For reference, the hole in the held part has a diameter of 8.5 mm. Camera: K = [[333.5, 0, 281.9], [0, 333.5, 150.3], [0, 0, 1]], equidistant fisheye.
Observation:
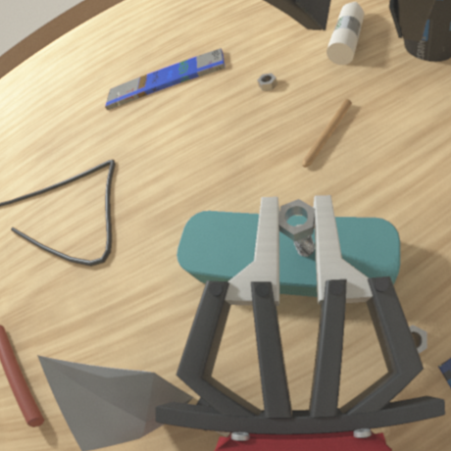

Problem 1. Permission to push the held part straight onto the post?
Not yet. Tilt the held part's tail end 5° left, pivoting on its lower end. Then push it straight on.
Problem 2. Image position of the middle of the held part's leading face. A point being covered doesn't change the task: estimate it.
[297, 224]
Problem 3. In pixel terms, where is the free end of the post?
[300, 232]
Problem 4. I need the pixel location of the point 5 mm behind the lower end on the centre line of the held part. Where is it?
[296, 218]
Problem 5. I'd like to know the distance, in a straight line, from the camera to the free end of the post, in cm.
13.5 cm
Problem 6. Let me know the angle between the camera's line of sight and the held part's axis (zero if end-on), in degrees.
27
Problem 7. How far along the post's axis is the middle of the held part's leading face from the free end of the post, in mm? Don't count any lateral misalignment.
8 mm
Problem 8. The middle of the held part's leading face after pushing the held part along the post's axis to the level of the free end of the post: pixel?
[300, 233]
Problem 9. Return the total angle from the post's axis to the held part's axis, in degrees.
5
